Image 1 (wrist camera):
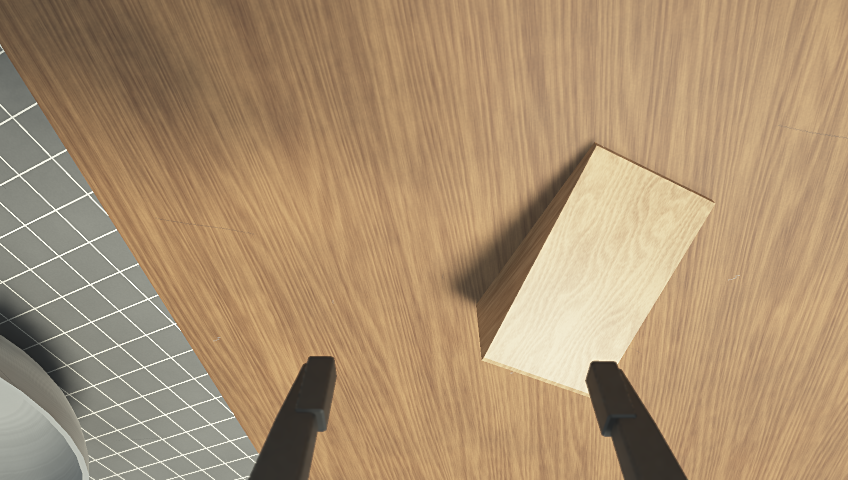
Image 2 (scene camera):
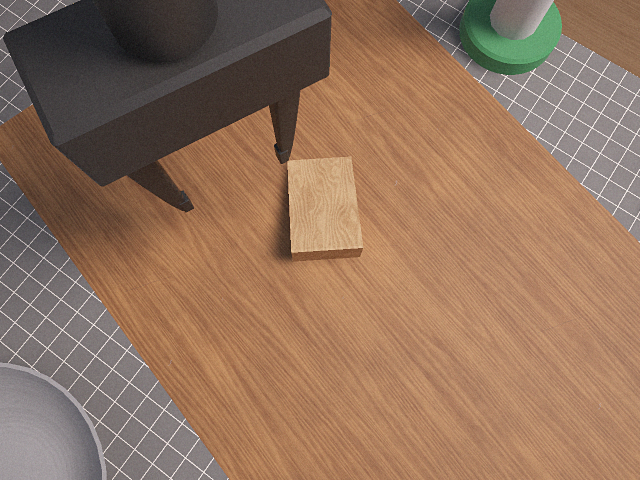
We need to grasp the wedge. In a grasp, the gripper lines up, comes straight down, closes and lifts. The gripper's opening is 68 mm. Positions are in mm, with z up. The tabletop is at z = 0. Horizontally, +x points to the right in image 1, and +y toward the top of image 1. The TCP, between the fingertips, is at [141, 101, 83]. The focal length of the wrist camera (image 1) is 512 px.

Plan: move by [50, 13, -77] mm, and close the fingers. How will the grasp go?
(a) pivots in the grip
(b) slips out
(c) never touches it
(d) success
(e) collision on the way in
b
